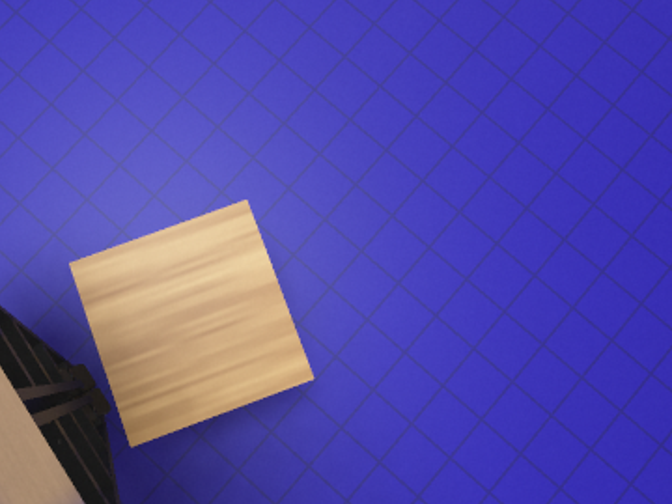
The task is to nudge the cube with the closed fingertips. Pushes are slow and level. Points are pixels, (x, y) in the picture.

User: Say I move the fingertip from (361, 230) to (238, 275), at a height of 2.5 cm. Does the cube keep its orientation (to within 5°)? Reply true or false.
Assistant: false

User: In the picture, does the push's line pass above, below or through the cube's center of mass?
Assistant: Above it

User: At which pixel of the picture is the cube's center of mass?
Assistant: (193, 321)

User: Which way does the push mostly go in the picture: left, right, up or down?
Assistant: left
